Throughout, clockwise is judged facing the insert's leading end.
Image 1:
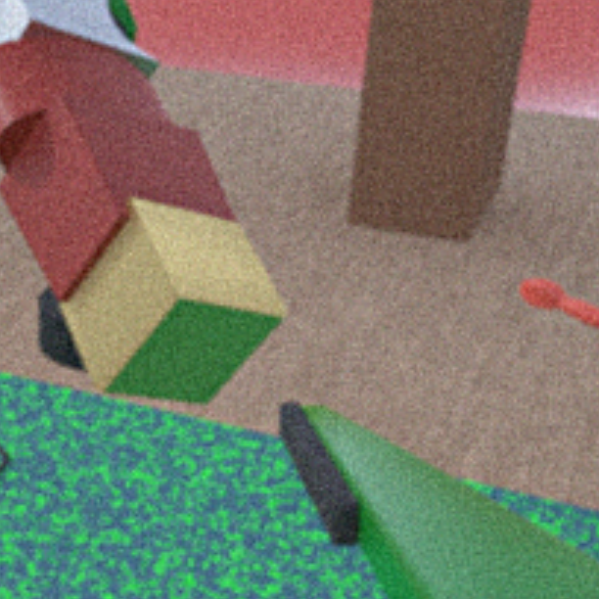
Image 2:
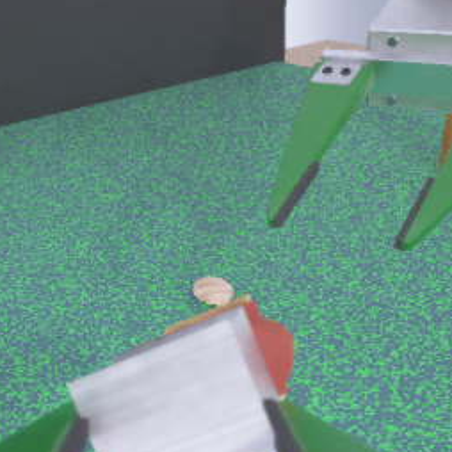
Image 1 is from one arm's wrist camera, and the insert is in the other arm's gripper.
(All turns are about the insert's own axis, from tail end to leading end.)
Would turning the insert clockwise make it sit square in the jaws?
No
